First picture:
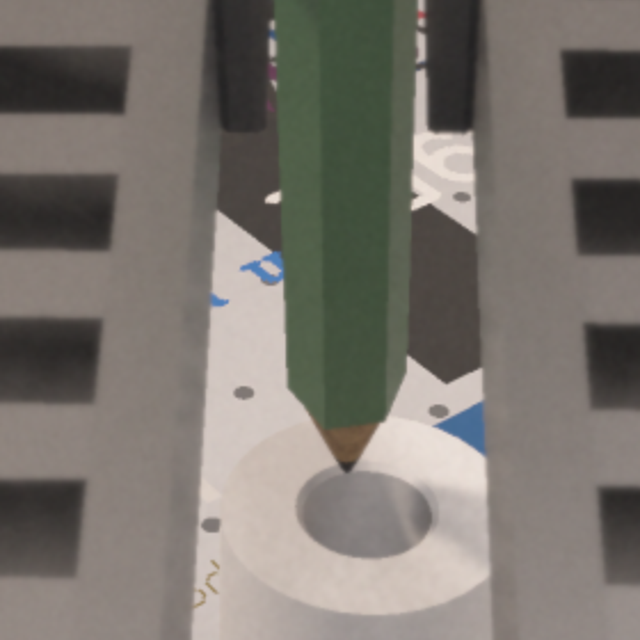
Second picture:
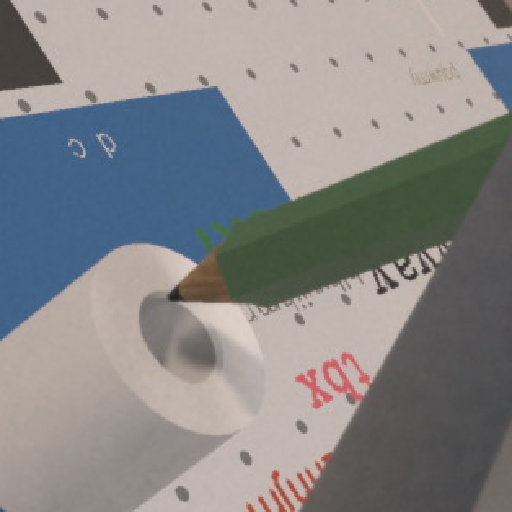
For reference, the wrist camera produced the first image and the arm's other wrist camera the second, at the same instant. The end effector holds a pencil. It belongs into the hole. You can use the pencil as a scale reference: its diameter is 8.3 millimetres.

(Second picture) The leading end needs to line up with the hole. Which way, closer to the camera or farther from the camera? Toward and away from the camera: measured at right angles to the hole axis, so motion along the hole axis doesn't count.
closer

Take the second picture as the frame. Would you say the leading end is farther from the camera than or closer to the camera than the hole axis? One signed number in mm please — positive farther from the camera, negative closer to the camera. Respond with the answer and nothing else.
2.1

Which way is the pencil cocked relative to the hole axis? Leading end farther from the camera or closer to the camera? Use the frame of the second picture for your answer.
farther

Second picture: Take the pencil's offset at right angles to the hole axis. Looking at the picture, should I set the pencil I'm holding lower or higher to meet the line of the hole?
lower
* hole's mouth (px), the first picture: (367,508)
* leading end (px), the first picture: (347,467)
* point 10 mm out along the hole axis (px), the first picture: (371,390)
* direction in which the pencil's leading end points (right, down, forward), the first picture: [0.01, 0.73, 0.68]
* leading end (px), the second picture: (170,297)
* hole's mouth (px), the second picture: (181,336)
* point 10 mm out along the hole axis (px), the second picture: (258,277)
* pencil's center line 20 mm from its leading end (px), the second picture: (316,240)
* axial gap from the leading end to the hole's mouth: 0.3 mm
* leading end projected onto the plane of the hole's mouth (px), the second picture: (168,298)
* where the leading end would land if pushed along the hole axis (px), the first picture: (346,471)
